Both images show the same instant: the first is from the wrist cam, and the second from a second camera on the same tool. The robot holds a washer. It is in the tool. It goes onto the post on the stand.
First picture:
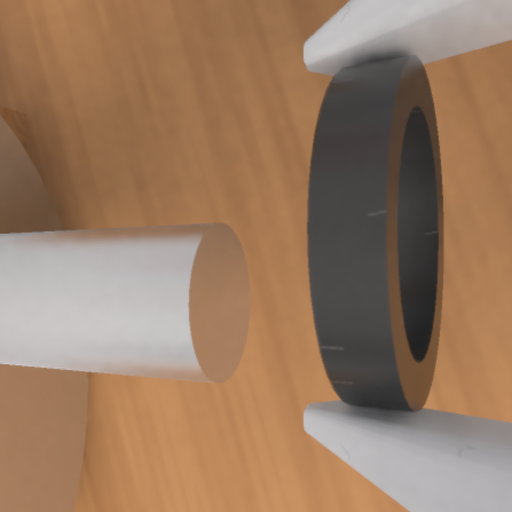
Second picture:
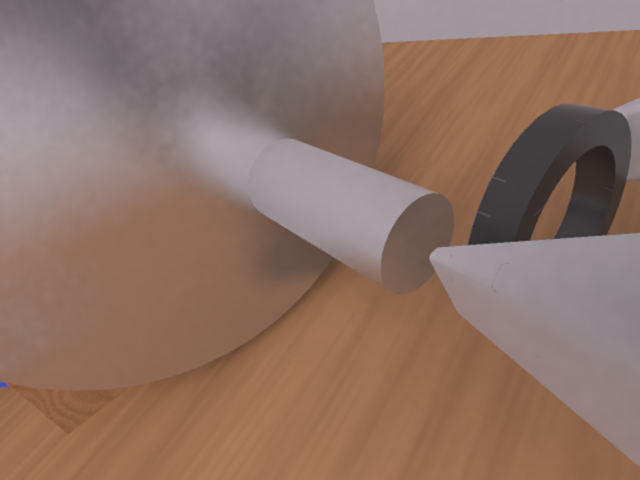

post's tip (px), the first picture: (222, 302)
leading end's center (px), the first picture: (354, 237)
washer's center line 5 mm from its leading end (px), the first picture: (401, 235)
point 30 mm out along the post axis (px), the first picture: (460, 307)
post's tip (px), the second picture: (419, 245)
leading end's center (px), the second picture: (532, 215)
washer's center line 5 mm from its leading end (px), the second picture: (560, 225)
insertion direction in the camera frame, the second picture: [-0.63, -0.37, 0.69]
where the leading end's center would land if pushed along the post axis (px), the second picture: (439, 182)
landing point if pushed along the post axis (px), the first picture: (190, 243)

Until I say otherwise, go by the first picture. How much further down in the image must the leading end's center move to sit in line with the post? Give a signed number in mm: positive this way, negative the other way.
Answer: 8

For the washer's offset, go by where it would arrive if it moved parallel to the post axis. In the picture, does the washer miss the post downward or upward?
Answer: It misses upward in the picture.

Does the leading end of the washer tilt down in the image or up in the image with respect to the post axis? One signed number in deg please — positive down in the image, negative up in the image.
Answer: 0

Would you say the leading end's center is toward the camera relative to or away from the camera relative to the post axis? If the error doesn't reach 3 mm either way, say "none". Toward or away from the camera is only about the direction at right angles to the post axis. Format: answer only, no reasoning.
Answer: toward

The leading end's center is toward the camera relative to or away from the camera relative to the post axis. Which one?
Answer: toward
